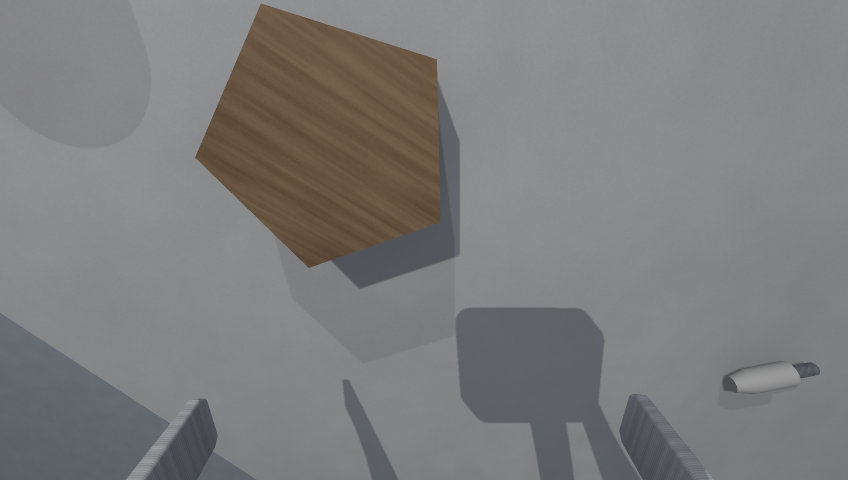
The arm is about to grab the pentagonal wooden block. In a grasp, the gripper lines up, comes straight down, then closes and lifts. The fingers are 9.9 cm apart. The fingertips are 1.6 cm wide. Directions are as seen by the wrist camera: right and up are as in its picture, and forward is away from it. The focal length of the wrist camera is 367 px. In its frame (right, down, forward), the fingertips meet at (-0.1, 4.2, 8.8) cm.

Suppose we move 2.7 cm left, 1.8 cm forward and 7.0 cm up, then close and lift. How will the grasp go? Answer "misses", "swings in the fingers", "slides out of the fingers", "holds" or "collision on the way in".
holds
